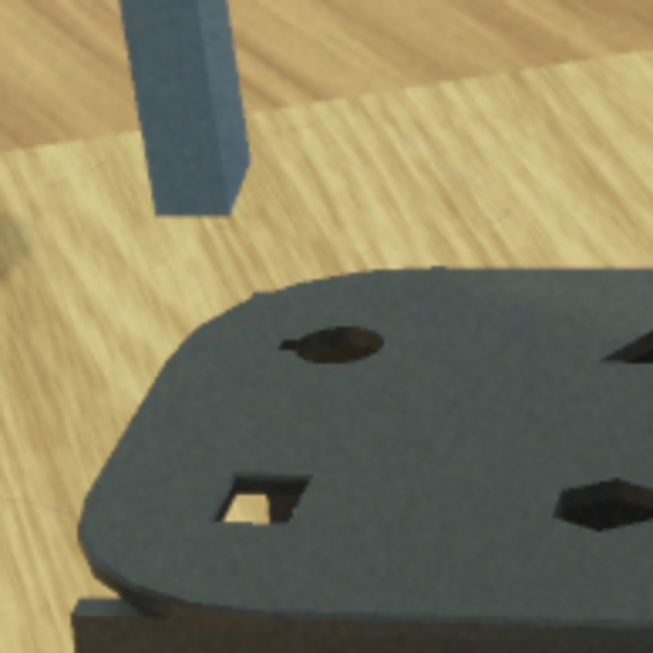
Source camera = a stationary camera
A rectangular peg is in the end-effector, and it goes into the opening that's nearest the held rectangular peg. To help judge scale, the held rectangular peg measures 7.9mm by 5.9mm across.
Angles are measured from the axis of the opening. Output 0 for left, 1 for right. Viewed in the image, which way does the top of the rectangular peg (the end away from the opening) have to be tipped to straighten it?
1
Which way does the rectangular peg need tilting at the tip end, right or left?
Left
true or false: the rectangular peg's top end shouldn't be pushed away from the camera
false
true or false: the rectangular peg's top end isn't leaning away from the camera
true
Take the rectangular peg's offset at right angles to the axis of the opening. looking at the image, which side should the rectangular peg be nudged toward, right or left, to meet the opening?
right
